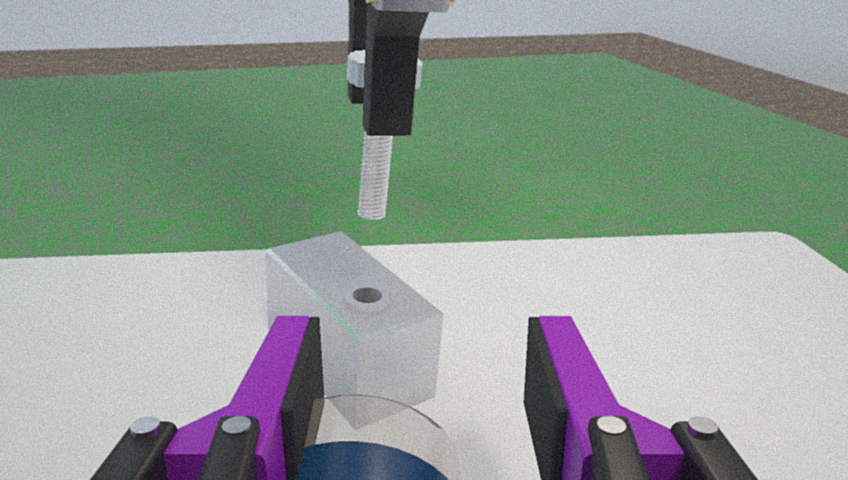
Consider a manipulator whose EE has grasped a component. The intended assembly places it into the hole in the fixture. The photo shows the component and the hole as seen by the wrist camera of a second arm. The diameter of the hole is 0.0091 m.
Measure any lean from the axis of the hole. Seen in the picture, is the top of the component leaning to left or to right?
right
